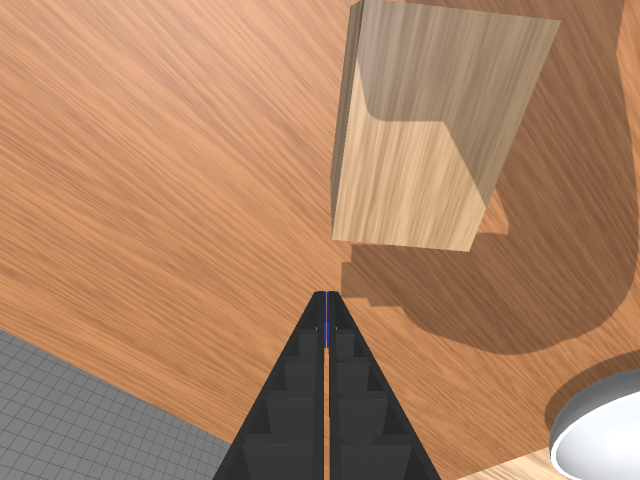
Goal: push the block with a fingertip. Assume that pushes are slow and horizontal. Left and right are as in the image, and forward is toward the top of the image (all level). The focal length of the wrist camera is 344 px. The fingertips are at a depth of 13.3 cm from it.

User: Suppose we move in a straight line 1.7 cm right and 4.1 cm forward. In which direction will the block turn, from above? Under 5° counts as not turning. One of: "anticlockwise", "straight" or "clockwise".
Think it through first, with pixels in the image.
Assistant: The push goes from (326, 303) to (381, 209).
In the image, it goes mostly up.
The center of mass is at (407, 124). Projected to the push's height, it's at (418, 138).
The push's line passes through the center of mass.
Pushing up, through the center of mass, slides it with almost no turn.
Answer: straight

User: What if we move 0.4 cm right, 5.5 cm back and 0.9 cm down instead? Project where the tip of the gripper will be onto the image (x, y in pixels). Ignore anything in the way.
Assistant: (332, 374)
